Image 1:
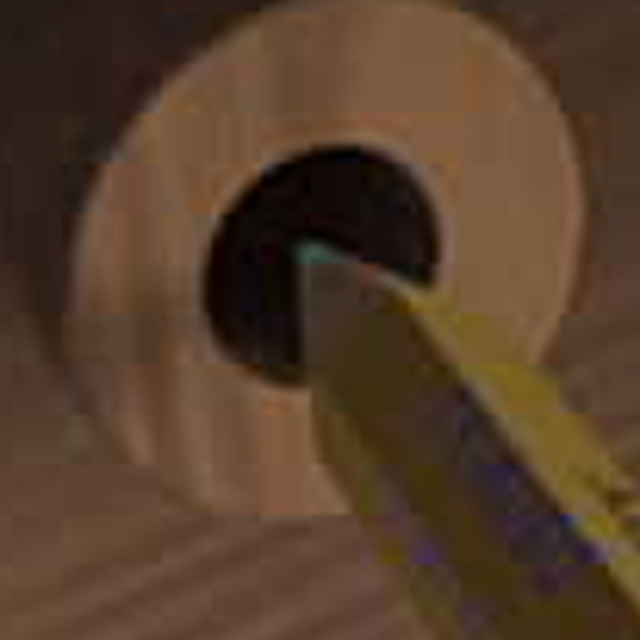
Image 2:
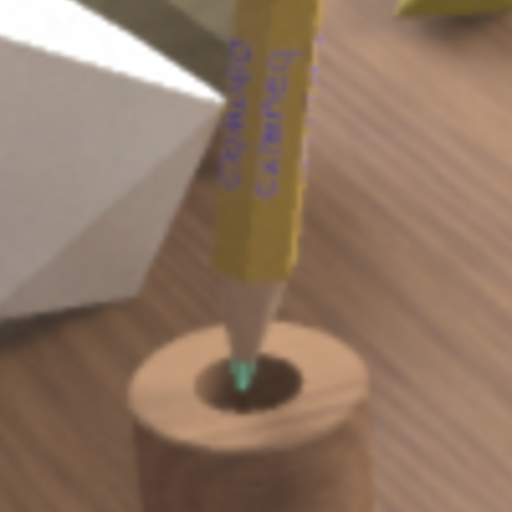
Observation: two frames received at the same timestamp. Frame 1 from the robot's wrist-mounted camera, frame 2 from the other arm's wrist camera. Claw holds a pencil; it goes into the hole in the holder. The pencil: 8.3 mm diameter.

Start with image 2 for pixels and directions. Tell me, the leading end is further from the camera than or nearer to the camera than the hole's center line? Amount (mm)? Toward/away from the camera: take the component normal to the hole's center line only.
Nearer, 0.9 mm

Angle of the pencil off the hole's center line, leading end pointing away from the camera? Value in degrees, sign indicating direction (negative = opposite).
-2

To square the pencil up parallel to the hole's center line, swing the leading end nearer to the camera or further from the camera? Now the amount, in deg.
Further, 2 degrees

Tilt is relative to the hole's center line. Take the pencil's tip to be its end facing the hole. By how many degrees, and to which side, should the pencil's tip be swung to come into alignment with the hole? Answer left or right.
9 degrees, right

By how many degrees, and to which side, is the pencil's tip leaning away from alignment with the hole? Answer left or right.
9 degrees, left

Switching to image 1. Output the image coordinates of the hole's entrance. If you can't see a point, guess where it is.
(321, 269)

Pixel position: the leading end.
(305, 253)

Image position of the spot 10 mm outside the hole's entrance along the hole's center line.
(389, 328)

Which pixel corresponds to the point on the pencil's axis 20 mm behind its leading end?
(454, 456)

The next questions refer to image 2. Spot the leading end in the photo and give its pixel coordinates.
(241, 386)

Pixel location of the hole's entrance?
(248, 383)

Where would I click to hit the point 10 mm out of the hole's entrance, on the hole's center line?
(241, 292)

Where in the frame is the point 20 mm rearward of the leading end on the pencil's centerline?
(259, 196)

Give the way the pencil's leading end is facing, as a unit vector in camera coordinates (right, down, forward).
[-0.10, 0.87, 0.49]

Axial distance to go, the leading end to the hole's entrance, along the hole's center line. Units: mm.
0.2 mm

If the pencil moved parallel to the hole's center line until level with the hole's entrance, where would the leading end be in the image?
(241, 388)

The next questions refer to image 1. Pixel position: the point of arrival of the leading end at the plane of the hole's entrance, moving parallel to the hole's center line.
(304, 252)
